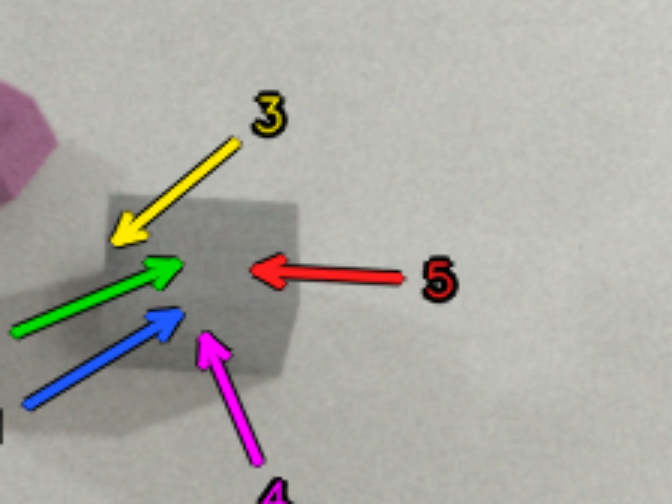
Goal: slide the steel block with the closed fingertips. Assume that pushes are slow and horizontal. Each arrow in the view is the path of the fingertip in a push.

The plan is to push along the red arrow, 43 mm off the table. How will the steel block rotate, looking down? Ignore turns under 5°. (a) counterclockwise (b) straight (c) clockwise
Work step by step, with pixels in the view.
The push goes from (398, 278) to (257, 270).
In the view, it goes mostly left.
The center of mass is at (196, 286). Projected to the push's height, it's at (199, 267).
The push's line passes through the center of mass.
Pushing left, through the center of mass, slides it with almost no turn.
Answer: b
